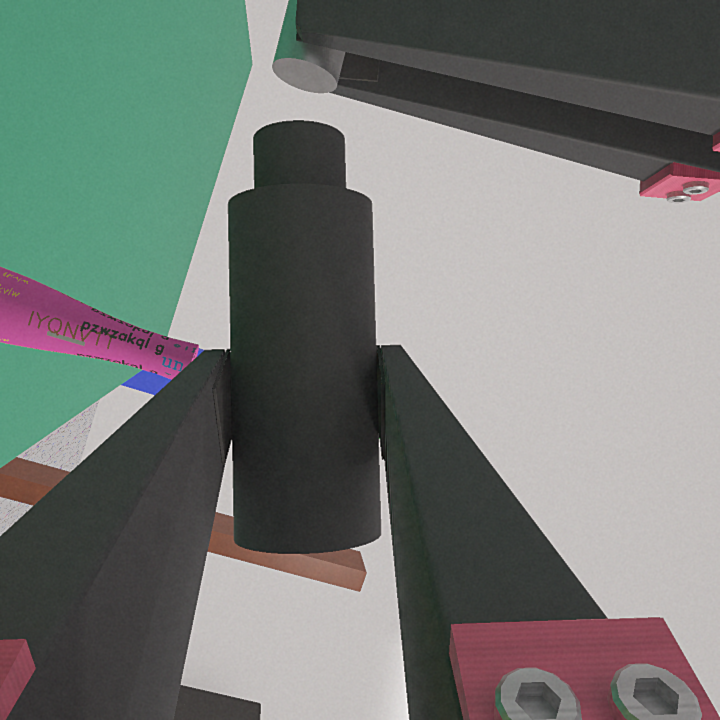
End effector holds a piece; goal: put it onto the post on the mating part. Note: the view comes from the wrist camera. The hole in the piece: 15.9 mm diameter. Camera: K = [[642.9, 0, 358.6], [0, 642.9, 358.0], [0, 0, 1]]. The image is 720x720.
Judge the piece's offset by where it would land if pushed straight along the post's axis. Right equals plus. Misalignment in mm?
2.1 mm

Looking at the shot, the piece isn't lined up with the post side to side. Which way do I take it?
Left

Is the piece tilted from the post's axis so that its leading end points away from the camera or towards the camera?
Away

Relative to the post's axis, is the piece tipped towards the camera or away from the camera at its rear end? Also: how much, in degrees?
Towards, 3°

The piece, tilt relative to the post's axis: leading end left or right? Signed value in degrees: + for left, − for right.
15

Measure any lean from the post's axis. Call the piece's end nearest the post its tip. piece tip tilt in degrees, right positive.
-15
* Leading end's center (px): [299, 138]
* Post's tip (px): [304, 76]
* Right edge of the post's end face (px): [336, 86]
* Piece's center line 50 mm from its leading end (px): [304, 365]
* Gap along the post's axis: 13.7 mm
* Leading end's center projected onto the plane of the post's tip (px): [314, 79]
